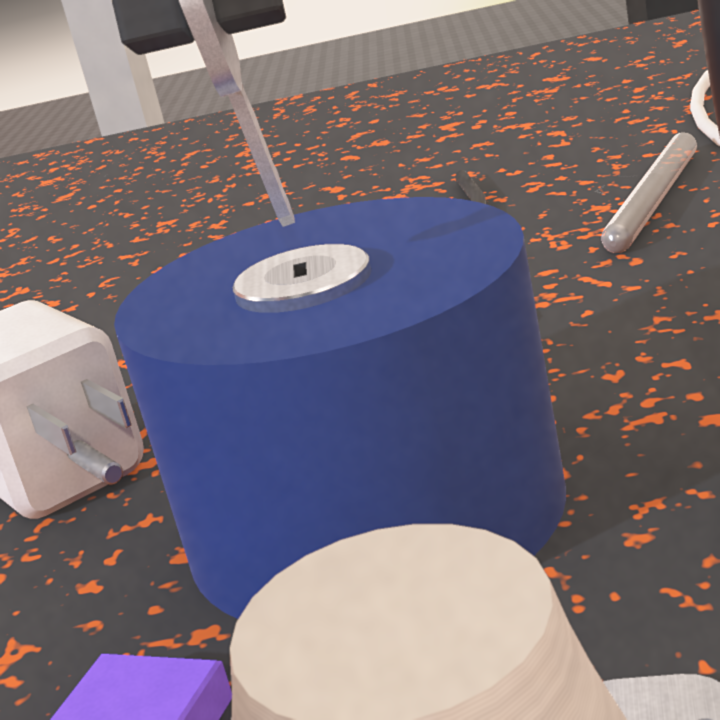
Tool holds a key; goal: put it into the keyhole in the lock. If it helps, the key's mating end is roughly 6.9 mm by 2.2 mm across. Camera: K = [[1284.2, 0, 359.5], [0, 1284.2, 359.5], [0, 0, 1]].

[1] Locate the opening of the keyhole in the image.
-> (300, 270)
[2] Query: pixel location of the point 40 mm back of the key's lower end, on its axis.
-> (203, 7)
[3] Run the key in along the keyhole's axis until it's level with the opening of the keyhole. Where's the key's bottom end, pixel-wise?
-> (300, 268)
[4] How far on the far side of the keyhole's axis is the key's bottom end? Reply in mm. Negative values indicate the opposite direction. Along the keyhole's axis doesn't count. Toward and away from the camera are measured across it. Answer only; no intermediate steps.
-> 0.7
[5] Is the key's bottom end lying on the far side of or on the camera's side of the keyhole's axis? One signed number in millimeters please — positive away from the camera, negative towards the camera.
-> 0.7
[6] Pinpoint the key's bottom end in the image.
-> (288, 221)
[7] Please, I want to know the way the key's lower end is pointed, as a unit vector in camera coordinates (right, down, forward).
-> [0.30, 0.77, 0.57]
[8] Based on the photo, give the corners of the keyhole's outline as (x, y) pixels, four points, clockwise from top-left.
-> (293, 264), (306, 261), (307, 275), (293, 278)
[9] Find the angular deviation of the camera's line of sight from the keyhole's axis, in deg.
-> 71°
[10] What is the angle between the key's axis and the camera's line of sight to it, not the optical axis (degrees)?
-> 62°
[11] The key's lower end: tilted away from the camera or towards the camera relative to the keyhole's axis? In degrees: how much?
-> away, 11°
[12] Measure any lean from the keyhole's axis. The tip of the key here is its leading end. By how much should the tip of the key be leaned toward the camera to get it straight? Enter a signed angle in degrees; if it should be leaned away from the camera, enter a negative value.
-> 11°
